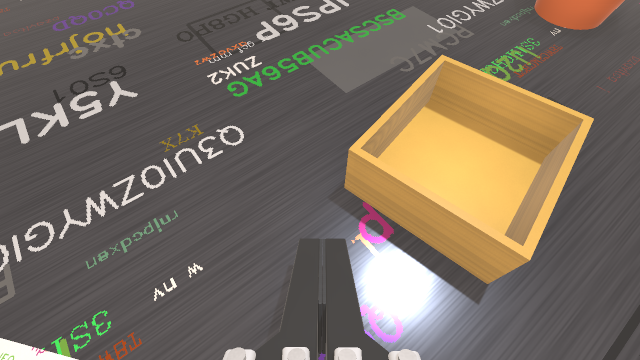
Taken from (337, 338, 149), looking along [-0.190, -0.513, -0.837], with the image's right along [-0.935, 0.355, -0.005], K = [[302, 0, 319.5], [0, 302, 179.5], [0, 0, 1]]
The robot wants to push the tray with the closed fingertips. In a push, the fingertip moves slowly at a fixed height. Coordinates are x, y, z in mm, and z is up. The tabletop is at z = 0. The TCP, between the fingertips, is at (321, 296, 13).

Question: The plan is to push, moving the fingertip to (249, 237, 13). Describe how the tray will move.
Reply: It slides, and turns clockwise by about 40° (seen from above).
